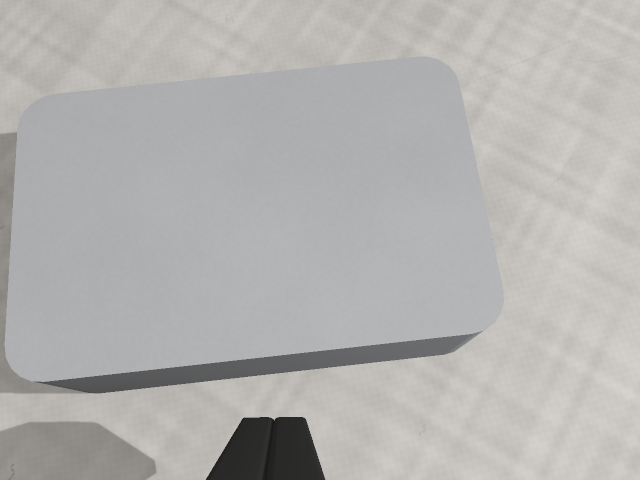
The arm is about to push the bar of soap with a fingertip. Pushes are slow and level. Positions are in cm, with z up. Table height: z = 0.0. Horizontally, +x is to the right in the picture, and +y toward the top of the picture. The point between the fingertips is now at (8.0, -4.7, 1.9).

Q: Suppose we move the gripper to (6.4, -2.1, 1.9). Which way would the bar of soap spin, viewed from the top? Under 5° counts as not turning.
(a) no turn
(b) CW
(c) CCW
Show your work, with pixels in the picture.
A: The push goes from (276, 441) to (199, 306).
In the picture, it goes mostly up.
The center of mass is at (255, 228). Projected to the push's height, it's at (252, 218).
The push's line passes left of the center of mass.
Pushing up, left of the center of mass, turns it clockwise.
Answer: b
